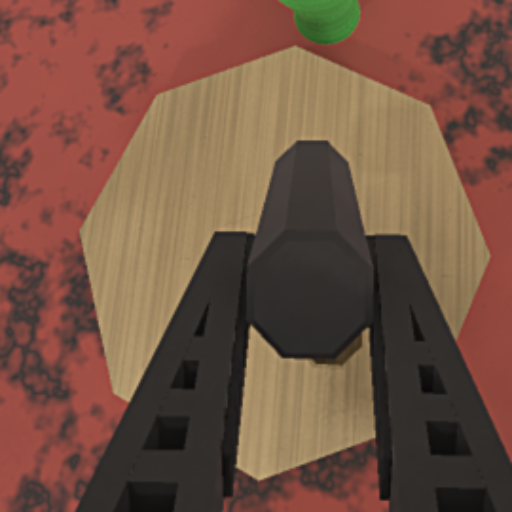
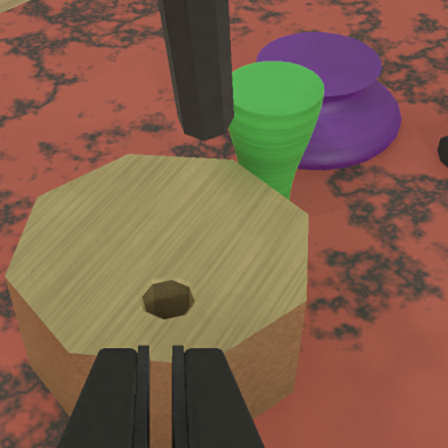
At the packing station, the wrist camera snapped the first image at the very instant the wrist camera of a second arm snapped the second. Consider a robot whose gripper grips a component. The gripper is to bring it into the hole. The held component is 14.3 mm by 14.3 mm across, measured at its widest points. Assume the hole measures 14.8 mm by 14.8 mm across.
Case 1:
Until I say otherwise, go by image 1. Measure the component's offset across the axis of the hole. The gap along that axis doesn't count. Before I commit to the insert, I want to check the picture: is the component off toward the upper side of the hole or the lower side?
It's off toward the upper side in the picture.

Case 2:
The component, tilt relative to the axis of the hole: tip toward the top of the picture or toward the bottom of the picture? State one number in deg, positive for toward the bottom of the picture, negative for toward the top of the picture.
-21.4

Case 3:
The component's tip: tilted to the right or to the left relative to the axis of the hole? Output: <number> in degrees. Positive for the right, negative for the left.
-5.8
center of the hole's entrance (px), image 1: (330, 329)
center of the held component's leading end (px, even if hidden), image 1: (311, 176)
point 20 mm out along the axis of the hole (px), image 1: (321, 324)
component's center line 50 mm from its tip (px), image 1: (310, 239)
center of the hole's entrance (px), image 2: (168, 297)
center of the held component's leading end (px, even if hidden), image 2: (206, 118)
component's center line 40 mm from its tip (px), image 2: (194, 17)
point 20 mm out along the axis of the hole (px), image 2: (165, 248)
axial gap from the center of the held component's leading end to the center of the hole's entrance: 47.4 mm
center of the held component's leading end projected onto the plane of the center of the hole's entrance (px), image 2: (206, 244)
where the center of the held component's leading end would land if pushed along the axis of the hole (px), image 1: (333, 216)

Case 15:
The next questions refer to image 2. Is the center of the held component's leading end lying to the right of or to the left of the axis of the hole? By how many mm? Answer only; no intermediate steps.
right, 12.3 mm

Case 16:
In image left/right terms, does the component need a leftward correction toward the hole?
Yes
